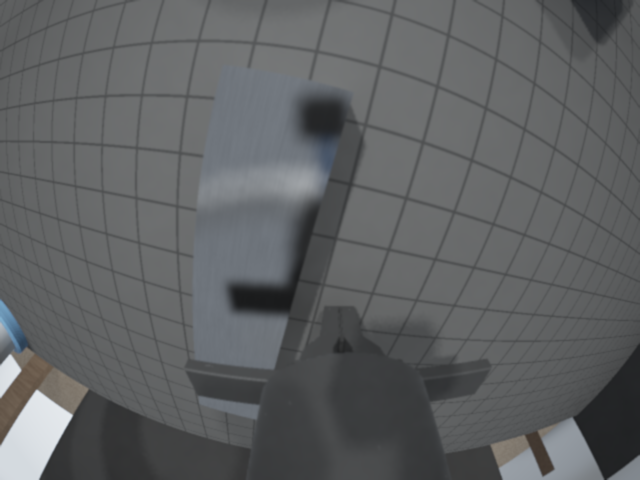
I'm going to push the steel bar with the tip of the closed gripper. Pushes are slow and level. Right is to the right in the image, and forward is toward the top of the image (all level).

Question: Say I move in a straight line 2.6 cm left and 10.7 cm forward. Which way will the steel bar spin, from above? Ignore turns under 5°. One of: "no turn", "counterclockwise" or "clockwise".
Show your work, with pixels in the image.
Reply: The push goes from (338, 317) to (275, 87).
In the image, it goes mostly up.
The center of mass is at (242, 303). Projected to the push's height, it's at (245, 296).
The push's line passes right of the center of mass.
Pushing up, right of the center of mass, turns it counterclockwise.
Answer: counterclockwise

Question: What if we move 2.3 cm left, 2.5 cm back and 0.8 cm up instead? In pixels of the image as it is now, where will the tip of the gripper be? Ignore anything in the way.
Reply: (295, 361)
